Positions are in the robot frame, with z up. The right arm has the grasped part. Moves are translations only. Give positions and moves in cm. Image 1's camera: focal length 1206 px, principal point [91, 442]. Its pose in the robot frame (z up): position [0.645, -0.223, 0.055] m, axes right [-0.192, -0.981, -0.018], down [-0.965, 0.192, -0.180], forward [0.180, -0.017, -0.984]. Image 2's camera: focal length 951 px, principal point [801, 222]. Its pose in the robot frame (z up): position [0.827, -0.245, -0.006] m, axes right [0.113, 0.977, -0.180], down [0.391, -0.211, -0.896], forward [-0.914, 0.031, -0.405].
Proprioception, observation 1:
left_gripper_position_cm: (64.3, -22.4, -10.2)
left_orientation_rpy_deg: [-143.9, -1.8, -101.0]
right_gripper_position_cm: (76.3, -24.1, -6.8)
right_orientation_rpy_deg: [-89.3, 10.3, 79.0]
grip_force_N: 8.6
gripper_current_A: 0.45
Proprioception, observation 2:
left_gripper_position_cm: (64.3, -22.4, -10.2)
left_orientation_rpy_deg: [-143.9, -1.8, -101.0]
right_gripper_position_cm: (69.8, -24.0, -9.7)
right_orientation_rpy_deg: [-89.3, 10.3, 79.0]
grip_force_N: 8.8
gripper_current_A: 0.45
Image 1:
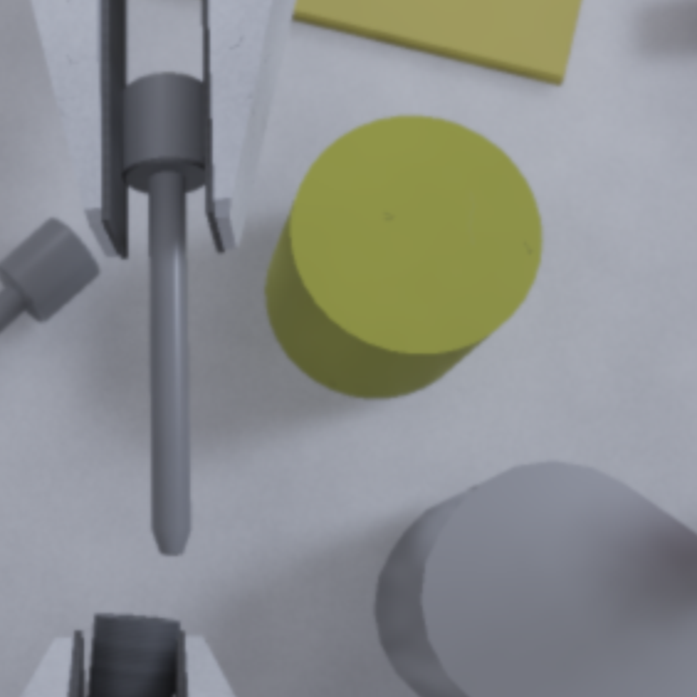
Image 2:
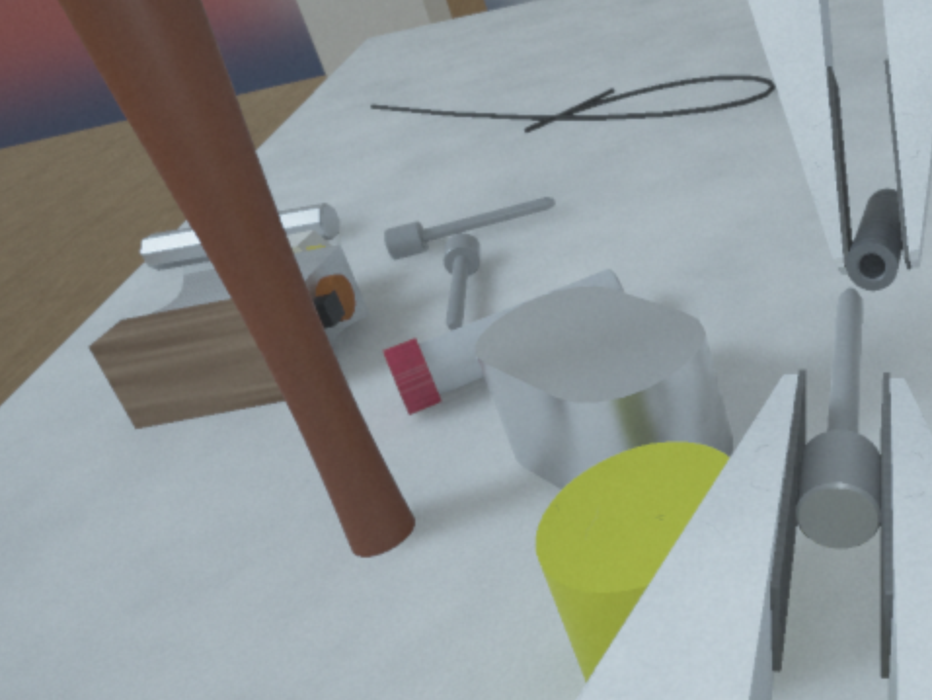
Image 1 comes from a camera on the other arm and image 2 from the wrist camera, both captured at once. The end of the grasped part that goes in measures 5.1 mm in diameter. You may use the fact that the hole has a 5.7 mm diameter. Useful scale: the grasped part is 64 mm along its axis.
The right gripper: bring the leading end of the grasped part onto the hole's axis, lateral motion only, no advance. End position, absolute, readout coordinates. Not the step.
(69.9, -23.6, -9.5)
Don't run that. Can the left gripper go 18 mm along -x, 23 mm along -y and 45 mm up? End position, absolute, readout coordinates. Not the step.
(62.5, -24.7, -5.7)
